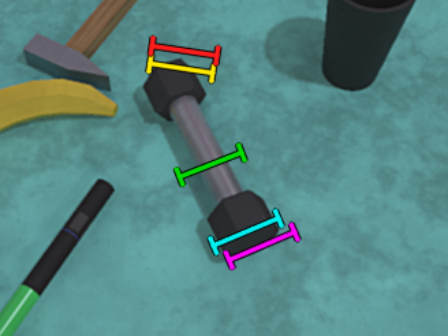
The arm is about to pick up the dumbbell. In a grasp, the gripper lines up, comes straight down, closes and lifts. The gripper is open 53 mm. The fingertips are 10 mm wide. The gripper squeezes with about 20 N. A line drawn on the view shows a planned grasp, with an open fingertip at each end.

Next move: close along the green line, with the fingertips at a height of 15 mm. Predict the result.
It's held firmly, and lifts cleanly.
